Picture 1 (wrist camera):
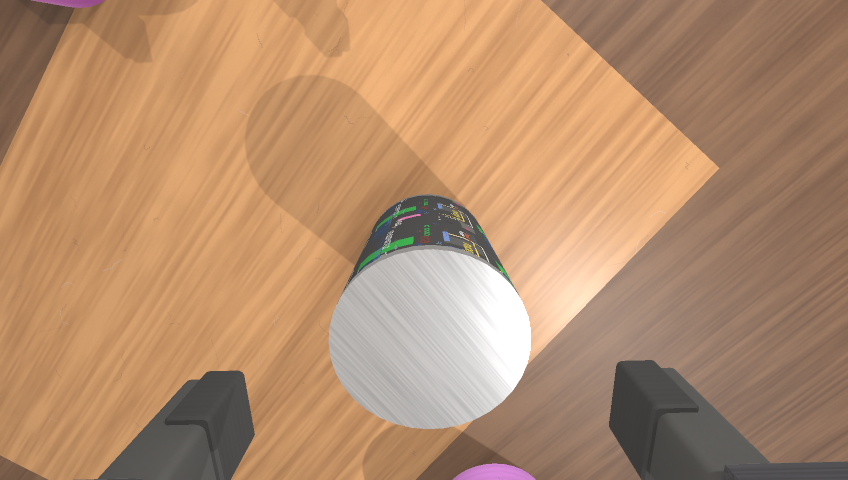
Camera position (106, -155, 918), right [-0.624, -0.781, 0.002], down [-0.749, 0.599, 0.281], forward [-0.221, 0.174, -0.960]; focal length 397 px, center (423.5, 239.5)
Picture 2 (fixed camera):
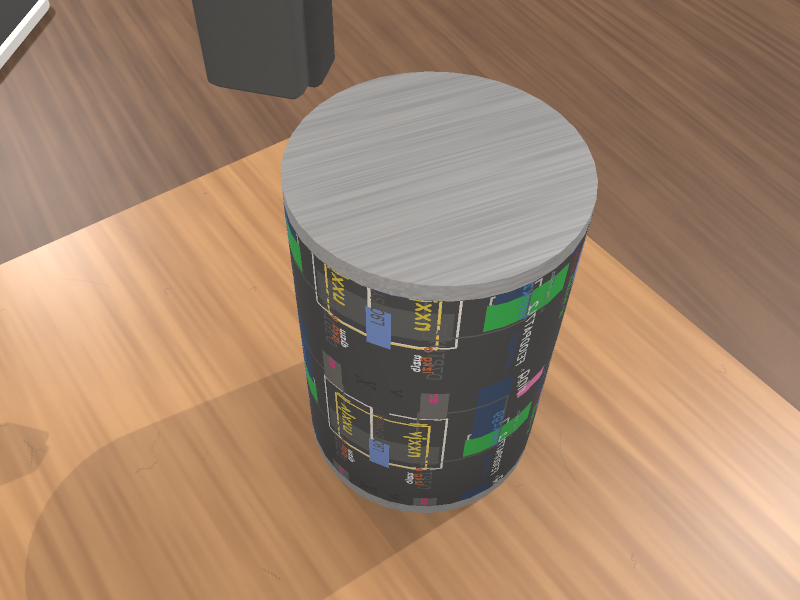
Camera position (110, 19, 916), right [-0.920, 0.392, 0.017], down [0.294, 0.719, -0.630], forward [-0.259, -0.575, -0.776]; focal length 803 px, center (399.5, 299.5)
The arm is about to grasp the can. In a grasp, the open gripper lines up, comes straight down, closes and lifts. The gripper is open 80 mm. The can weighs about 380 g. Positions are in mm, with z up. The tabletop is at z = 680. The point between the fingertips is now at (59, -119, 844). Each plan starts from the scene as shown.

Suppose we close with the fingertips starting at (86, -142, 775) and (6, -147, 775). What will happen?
It slips out as the fingers close.

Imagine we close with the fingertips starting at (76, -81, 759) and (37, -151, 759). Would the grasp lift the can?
Yes.

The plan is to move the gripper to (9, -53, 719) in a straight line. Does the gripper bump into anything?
Yes.

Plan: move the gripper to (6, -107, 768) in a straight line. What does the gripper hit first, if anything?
The can
